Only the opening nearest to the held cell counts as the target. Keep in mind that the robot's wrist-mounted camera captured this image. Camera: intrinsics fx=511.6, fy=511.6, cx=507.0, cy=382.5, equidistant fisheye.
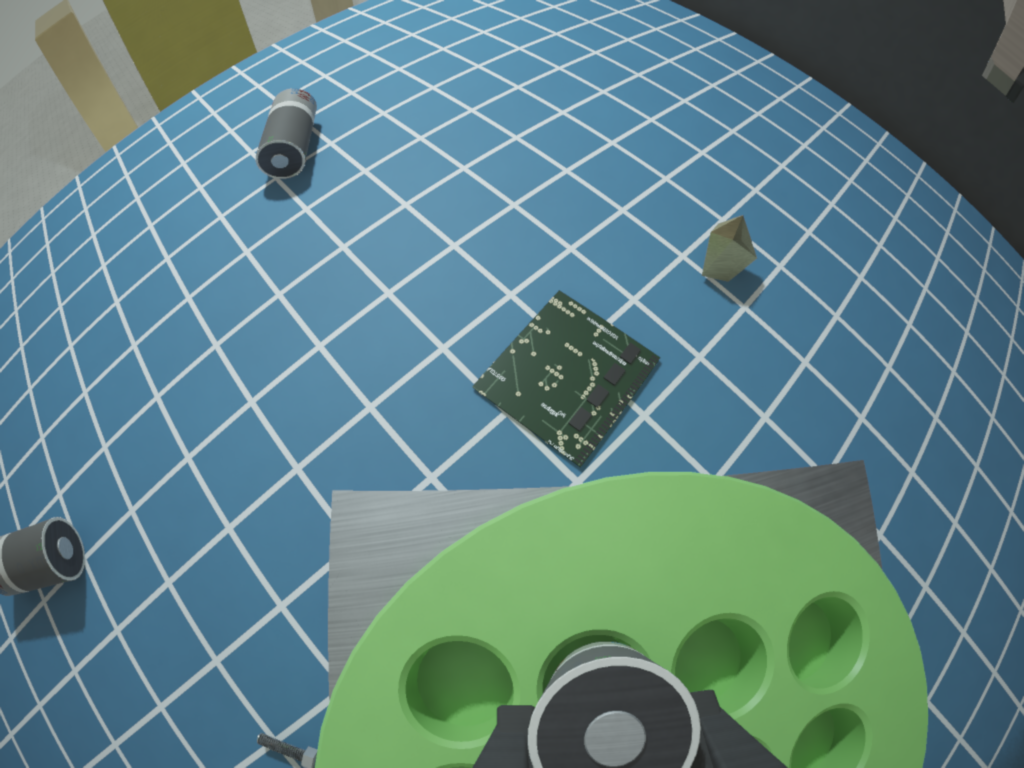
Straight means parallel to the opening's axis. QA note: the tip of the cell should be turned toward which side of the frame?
Left
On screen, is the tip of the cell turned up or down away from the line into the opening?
down
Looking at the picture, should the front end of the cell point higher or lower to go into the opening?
higher
